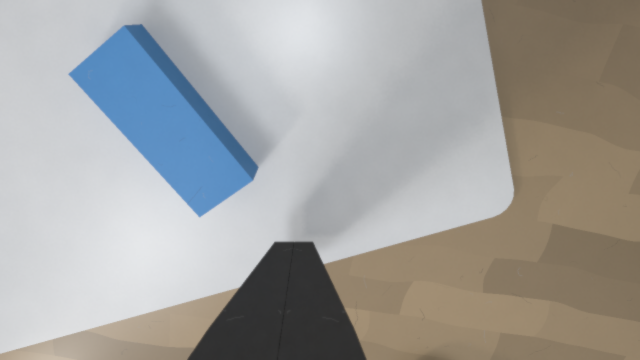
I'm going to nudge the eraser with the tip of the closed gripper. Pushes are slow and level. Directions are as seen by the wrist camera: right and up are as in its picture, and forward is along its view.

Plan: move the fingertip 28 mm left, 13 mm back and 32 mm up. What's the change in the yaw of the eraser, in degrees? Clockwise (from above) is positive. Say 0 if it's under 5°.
0
